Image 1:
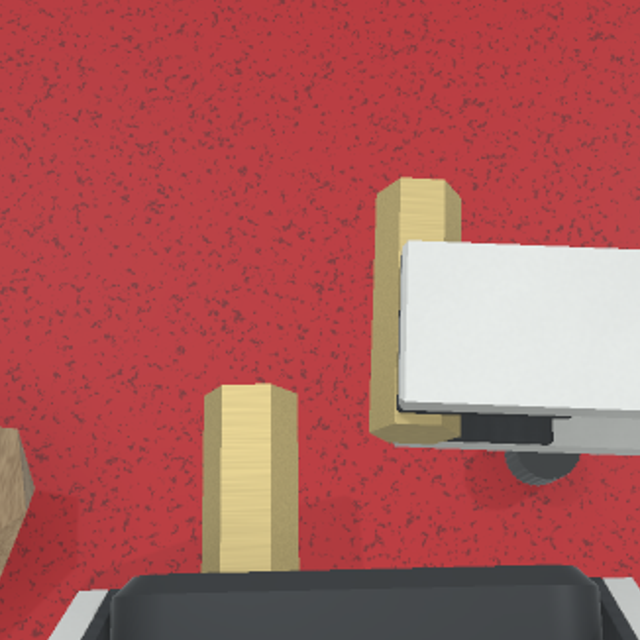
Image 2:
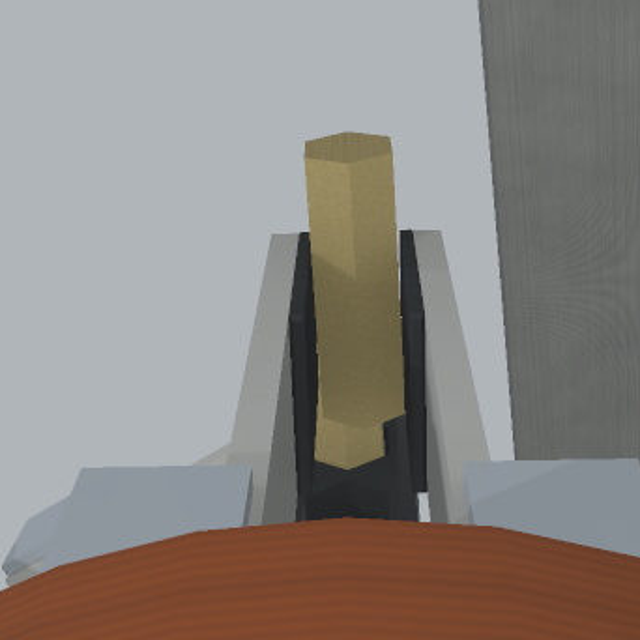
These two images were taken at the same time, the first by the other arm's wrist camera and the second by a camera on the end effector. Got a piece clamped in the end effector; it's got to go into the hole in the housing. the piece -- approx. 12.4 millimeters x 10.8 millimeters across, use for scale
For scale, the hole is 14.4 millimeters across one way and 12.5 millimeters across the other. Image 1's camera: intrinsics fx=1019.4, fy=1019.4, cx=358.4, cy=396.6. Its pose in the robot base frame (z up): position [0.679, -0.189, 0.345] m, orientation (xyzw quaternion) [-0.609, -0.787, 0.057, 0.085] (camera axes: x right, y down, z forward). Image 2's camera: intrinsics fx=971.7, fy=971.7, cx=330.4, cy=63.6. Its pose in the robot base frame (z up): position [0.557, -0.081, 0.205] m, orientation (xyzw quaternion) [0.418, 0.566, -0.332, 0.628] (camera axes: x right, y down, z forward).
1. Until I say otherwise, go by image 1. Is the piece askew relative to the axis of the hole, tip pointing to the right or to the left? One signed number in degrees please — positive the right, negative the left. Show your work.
Tip at [414, 434]
30 mm back along its center line: [418, 232]
If it were straight, that would be at [406, 229]
The difference has a component of 11.7 px to the right
At about 6.97 px/mm, that's 11.7 / 6.97 = 1.7 mm
Its tail end leans asin(1.7 / 30) = 3° that way, so its tip points to the left
=> -3

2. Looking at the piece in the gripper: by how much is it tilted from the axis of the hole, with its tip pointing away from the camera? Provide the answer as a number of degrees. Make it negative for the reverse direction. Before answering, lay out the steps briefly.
Tip at [414, 434]
30 mm back along its center line: [418, 232]
If it were straight, that would be at [406, 229]
The difference has a component of 3.1 px further from the camera
At about 2.81 px/mm, that's 3.1 / 2.81 = 1.1 mm
Its tail end leans asin(1.1 / 30) = 2° that way, so its tip points nearer to the camera
=> -2

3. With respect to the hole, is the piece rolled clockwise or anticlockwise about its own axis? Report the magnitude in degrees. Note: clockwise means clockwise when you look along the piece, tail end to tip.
3° anticlockwise

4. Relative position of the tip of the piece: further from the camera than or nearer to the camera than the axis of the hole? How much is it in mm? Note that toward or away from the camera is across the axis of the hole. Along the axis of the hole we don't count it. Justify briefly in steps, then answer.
Image 1: tip at [414, 434], hole at [383, 577]
Image 2: tip at [363, 401], hole at [345, 510]
Let g be the gap along the axis, d the offset away from image 1's camera, and s the offset to the right in image 1
s ≈ 4.7 mm
In image 1 it looks 19.0 mm out along the axis: 1.0 g - 0.07 d = 19.0
In image 2 it looks 3.8 mm across the axis (right is positive): 0.99 d - 0.14 s = 3.8
Solving: g = 19.3 mm, d = 4.5 mm
=> 4.5 mm further

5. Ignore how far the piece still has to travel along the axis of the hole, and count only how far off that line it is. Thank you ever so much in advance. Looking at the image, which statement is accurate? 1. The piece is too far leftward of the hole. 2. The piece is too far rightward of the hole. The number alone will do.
2

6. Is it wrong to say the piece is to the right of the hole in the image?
No
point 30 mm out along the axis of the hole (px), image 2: [325, 313]
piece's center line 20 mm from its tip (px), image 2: [355, 263]
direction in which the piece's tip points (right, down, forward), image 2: [0.06, 0.97, 0.24]
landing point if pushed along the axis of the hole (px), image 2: [375, 531]
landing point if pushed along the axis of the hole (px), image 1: [419, 579]
